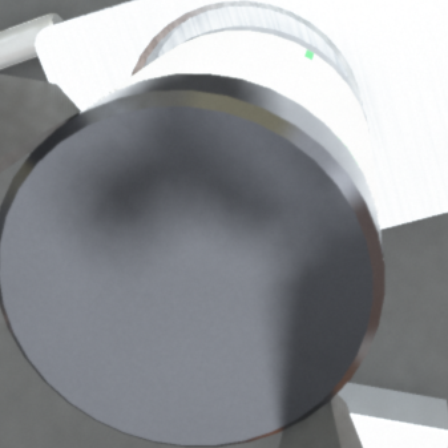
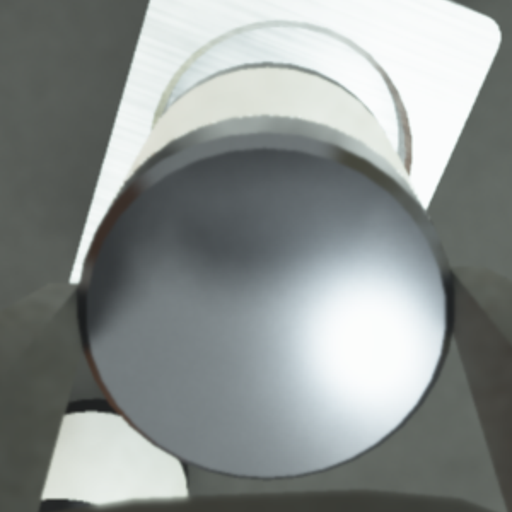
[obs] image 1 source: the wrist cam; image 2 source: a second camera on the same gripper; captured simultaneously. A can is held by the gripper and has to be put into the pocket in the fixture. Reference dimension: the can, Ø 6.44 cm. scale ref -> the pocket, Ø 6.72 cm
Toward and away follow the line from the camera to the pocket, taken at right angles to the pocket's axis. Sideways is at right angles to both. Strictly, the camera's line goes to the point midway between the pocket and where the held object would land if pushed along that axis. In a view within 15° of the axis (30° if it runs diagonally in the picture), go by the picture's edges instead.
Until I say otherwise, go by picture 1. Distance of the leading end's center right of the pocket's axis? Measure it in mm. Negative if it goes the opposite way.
4.4

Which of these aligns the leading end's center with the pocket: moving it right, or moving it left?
Left

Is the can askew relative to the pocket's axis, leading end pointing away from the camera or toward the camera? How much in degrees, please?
0.0 degrees
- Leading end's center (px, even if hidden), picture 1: [249, 145]
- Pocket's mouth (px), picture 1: [244, 121]
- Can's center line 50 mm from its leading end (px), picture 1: [217, 217]
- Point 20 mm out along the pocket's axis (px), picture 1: [234, 140]
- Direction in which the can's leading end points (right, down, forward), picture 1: [0.02, -0.28, 0.96]
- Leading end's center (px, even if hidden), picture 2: [268, 195]
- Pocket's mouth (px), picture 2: [280, 159]
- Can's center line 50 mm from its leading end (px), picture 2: [266, 265]
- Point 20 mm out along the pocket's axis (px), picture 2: [281, 178]
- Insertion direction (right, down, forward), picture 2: [0.00, -0.42, 0.91]
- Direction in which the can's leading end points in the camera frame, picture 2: [0.00, -0.42, 0.91]
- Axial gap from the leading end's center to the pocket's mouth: 22.9 mm
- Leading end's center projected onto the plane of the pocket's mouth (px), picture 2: [268, 171]
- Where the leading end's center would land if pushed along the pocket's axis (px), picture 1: [259, 123]

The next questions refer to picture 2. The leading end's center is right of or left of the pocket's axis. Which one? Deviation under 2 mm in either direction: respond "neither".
Left

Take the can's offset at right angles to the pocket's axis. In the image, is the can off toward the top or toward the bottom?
Bottom
